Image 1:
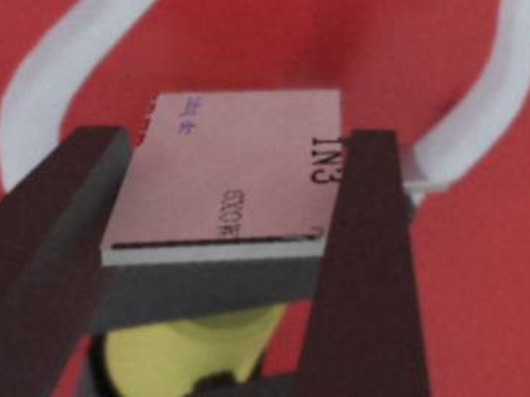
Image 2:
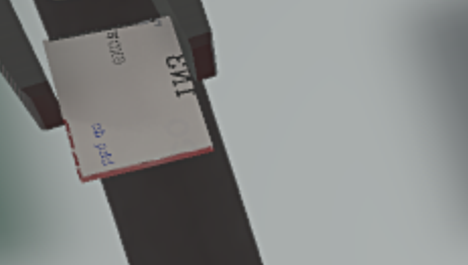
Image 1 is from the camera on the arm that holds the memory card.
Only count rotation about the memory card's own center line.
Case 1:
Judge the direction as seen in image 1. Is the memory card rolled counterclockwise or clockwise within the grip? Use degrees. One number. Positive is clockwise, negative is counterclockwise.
2

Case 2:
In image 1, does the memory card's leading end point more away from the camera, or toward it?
away

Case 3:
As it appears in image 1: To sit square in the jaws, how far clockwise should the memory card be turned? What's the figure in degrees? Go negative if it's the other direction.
-2
